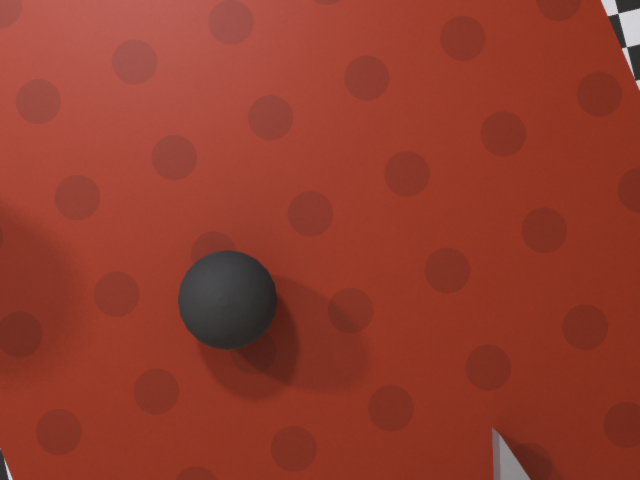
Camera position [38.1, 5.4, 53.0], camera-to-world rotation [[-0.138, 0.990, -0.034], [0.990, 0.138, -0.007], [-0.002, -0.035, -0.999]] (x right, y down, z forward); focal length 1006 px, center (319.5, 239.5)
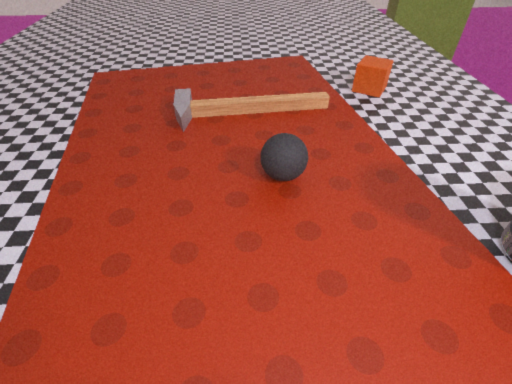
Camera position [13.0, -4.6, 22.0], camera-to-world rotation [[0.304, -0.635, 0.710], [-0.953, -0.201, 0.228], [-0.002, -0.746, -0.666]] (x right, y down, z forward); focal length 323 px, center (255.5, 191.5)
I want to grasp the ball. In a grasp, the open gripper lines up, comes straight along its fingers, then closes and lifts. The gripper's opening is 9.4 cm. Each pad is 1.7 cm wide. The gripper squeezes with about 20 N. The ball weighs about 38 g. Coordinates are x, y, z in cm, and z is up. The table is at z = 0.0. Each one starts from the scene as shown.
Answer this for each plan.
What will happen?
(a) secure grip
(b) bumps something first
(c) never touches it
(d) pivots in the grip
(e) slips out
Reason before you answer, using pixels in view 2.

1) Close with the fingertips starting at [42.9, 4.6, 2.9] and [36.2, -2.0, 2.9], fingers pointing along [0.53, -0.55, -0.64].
Open fingertips: [259, 133] and [304, 181]
Their height above the table: 2.9 cm
Way in: clear.
The fingers overlap it by 1.8 cm from their tips.
Width at the pads: 4.6 cm
Once gripped, the pads press on it about 20° from head-on.
Weight: about 38 g
Center of mass: [284, 157]
The pads can hold that.
Answer: a

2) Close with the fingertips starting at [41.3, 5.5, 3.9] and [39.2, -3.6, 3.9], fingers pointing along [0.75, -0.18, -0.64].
Open fingertips: [246, 131] and [329, 157]
Their height above the table: 3.9 cm
Way in: clear.
The fingers overlap it by 1.7 cm from their tips.
Width at the pads: 4.5 cm
Once gripped, the pads press on it about 30° from head-on.
Weight: about 38 g
Center of mass: [284, 157]
The pads can hold that.
Answer: a

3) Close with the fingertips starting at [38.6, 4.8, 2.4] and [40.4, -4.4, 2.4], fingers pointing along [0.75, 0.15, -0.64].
Open fingertips: [244, 158] and [336, 164]
Their height above the table: 2.4 cm
Way in: clear.
The fingers overlap it by 2.1 cm from their tips.
Width at the pads: 4.8 cm
Once gripped, the pads press on it about 10° from head-on.
Weight: about 38 g
Center of mass: [284, 157]
The pads can hold that.
Answer: a

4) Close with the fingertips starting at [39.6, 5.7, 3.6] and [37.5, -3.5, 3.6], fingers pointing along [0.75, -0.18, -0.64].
Open fingertips: [239, 142] and [324, 170]
Their height above the table: 3.6 cm
Way in: clear.
The fingers overlap it by 0.7 cm from their tips.
They meet a corner or a slope.
That's too steep for friction to hold.
Answer: e

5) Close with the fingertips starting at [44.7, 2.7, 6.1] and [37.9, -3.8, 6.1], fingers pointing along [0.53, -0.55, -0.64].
Open fingertips: [280, 101] and [333, 145]
Their height above the table: 6.1 cm
Way in: clear.
Between the pads: nothing. They close 0.9 cm to the side of it.
Answer: c

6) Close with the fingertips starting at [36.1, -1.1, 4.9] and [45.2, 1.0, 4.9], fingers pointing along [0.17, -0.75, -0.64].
Open fingertips: [297, 163] and [296, 112]
Their height above the table: 4.9 cm
Way in: clear.
The fingers overlap it by 1.1 cm from their tips.
They meet a corner or a slope.
That's too steep for friction to hold.
Answer: e
